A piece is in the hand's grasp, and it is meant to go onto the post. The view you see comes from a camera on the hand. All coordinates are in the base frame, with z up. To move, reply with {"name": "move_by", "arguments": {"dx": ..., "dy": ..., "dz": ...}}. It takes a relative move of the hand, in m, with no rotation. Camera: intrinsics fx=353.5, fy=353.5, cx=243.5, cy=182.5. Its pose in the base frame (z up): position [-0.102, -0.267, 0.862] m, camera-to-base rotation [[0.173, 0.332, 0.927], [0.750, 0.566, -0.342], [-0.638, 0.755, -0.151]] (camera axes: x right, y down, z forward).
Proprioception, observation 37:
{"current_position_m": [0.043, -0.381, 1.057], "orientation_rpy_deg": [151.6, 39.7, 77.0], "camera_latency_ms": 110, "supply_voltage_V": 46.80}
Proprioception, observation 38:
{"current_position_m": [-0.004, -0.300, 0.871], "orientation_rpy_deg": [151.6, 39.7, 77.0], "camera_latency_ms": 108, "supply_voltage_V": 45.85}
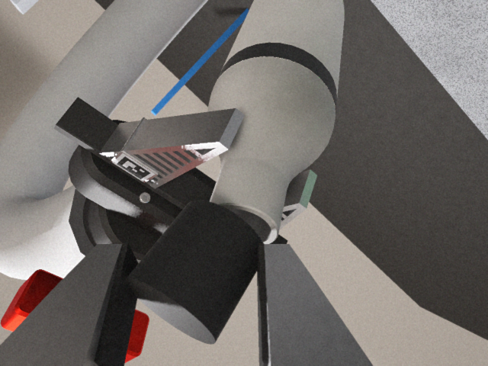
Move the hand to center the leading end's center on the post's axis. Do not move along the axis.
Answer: {"name": "move_by", "arguments": {"dx": 0.002, "dy": 0.004, "dz": -0.001}}
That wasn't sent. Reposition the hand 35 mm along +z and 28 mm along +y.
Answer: {"name": "move_by", "arguments": {"dx": 0.000, "dy": 0.028, "dz": 0.035}}
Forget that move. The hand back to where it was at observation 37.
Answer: {"name": "move_by", "arguments": {"dx": 0.047, "dy": -0.081, "dz": 0.186}}
